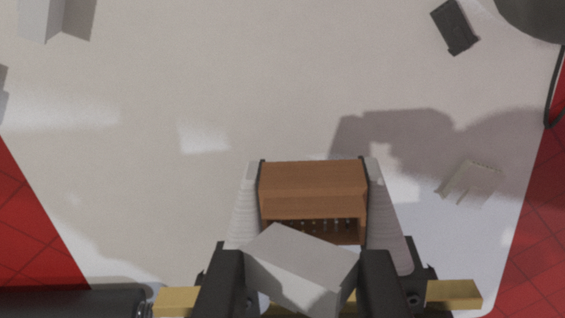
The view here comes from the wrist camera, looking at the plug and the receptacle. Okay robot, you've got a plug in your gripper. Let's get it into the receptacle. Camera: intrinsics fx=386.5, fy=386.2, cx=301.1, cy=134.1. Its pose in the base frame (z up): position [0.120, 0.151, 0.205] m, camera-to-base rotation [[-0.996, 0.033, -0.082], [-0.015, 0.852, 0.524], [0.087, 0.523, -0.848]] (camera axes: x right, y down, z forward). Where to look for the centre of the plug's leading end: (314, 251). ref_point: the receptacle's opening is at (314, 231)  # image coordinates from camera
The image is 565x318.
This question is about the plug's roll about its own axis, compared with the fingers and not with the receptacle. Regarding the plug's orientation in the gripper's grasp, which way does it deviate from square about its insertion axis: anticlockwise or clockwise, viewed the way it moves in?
Clockwise
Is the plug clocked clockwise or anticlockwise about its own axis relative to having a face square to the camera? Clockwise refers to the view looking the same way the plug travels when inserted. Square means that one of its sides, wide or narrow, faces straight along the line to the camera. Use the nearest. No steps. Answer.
anticlockwise
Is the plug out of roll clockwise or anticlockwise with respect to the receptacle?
clockwise
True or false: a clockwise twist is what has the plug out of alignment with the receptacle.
True
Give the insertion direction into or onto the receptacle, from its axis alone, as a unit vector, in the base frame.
[-0.09, 0.01, -1.00]
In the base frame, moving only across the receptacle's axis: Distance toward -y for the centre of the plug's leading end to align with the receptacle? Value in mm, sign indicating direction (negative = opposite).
0
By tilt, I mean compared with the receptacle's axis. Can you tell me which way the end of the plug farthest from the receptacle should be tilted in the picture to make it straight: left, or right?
Right
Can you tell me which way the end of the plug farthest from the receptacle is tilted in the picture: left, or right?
Left
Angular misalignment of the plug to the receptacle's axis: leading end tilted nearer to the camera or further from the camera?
further
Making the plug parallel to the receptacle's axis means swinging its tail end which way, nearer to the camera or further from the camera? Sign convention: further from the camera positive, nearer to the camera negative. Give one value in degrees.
+15.2
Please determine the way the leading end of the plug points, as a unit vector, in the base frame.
[-0.58, 0.20, -0.79]
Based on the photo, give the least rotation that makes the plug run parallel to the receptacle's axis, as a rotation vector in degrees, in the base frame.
[-12, -31, 1]
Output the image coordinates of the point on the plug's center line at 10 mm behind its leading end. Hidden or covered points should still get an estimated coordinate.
(294, 273)
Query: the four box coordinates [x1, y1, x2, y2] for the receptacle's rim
[266, 217, 361, 244]
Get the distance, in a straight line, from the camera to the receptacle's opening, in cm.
10.5 cm
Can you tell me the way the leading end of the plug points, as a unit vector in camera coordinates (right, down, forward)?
[0.50, -0.26, 0.82]
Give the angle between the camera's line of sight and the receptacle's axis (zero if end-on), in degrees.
45.3°
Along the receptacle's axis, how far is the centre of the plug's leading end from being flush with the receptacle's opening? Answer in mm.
7 mm
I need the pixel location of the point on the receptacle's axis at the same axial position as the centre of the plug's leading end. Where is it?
(314, 251)
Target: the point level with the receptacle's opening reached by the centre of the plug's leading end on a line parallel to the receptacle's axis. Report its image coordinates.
(314, 231)
